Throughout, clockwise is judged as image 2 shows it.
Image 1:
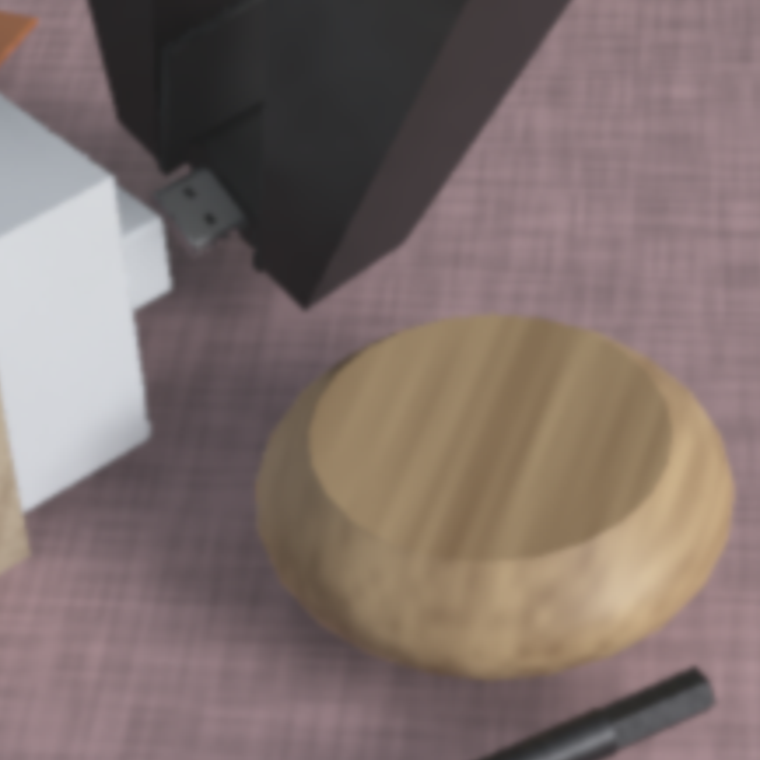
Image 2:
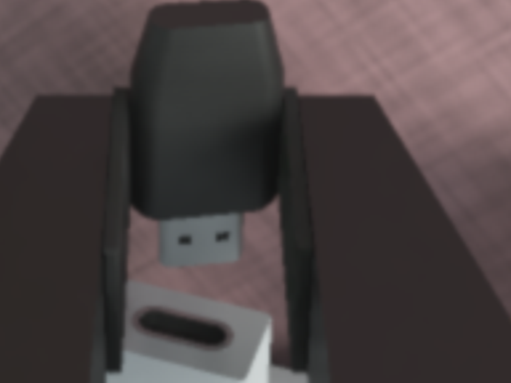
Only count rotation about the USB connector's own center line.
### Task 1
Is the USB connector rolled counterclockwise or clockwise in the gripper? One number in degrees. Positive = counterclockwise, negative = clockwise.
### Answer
10.3
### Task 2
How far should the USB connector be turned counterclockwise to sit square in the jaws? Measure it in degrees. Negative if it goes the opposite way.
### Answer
-10.3
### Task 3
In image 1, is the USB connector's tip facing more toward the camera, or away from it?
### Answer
toward
